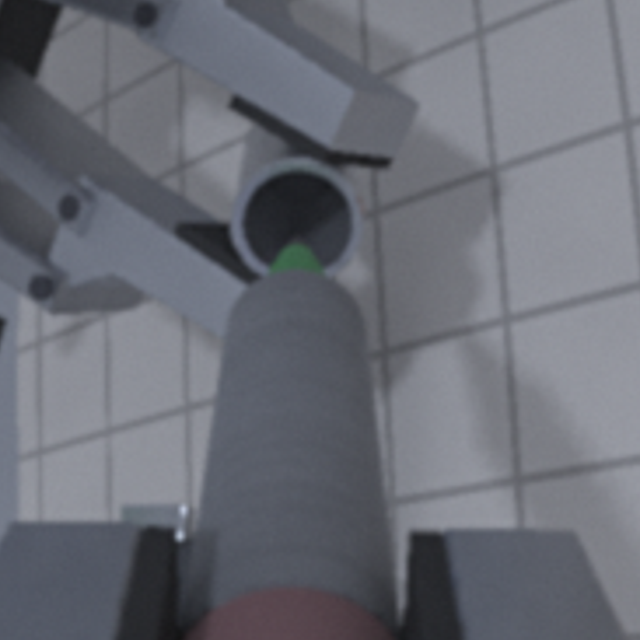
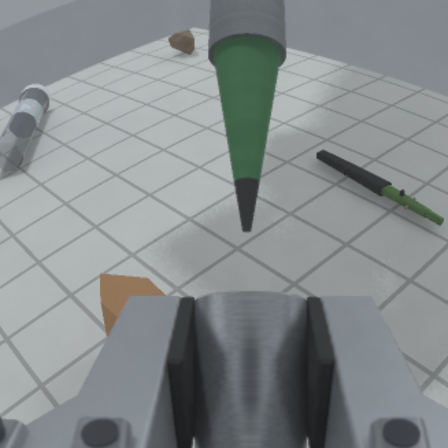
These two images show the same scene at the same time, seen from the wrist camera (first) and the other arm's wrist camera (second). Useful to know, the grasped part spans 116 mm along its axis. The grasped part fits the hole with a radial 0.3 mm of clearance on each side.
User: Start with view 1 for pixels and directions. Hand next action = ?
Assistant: Move the grasped part 0.001 m farther from the camera. Then guide it straight in.
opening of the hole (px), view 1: [297, 223]
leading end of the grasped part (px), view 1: [297, 242]
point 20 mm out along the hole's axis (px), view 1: [297, 263]
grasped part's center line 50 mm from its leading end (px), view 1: [295, 376]
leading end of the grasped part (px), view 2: [246, 231]
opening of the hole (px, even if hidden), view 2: [250, 299]
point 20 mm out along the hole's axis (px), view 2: [250, 192]
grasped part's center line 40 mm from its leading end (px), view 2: [247, 47]
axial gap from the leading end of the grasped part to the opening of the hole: 0.012 m
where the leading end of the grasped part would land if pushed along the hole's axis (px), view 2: [246, 298]
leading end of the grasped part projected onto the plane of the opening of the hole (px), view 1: [297, 218]
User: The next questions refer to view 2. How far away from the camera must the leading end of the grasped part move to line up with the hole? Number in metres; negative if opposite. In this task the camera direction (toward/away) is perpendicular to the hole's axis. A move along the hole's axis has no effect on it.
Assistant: 0.000
